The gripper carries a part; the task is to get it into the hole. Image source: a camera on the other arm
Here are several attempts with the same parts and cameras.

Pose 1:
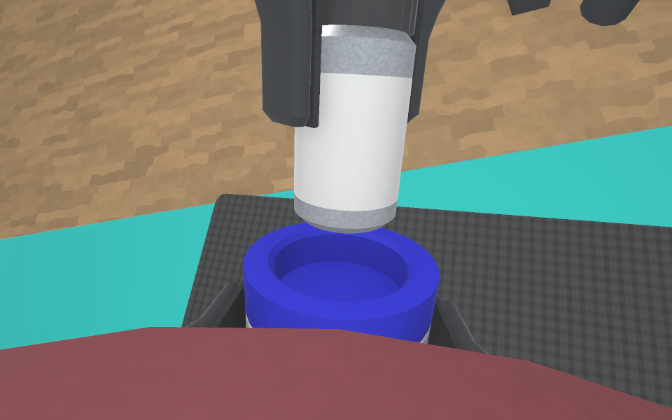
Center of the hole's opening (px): (341, 257)

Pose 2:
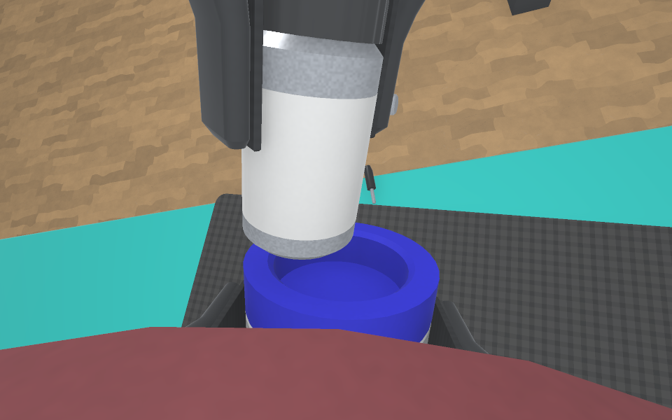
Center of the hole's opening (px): (341, 257)

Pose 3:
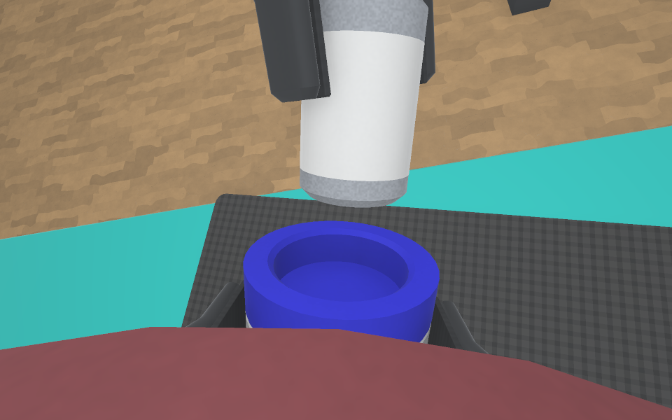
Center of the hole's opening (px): (341, 257)

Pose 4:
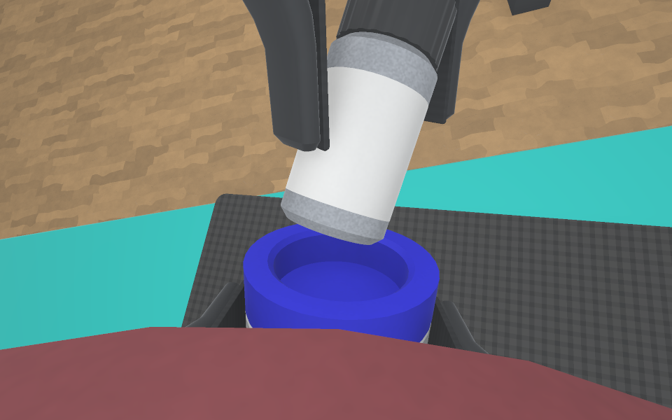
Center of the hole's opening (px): (341, 257)

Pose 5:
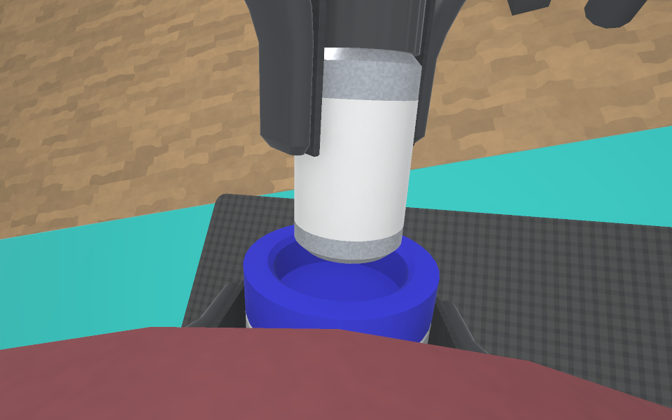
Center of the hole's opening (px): (341, 257)
